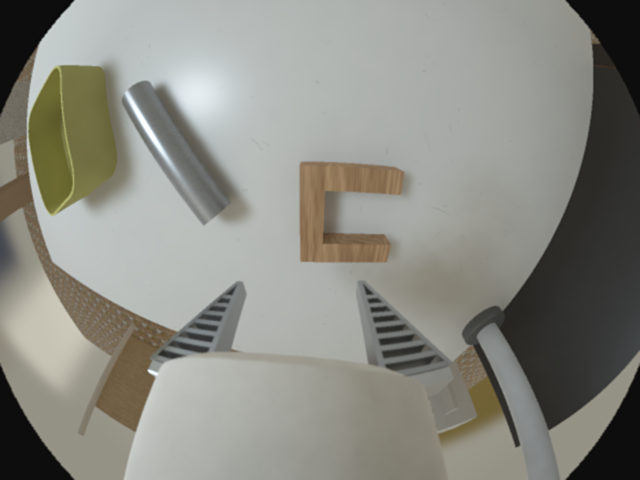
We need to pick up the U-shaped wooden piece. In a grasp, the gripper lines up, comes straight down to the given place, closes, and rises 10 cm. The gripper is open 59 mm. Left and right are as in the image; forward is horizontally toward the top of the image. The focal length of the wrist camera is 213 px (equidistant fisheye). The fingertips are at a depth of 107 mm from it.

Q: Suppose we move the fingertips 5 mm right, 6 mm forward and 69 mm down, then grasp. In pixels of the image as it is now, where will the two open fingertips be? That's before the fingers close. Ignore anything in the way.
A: (274, 222) and (349, 220)

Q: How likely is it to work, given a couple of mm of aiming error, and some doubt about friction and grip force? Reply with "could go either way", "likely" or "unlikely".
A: unlikely

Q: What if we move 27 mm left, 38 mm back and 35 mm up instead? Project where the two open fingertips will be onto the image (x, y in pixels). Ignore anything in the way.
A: (206, 371) and (306, 381)

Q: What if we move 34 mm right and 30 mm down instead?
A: (309, 256) and (399, 253)

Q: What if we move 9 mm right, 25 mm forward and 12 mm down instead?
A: (258, 236) and (374, 234)

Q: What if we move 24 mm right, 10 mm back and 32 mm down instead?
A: (295, 267) and (382, 264)

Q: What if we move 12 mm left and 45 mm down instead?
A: (246, 244) and (329, 243)

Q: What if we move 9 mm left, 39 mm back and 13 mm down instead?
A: (249, 315) and (334, 316)

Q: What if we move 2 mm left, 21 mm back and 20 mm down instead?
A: (256, 290) and (345, 290)

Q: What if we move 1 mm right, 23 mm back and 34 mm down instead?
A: (265, 279) and (347, 278)
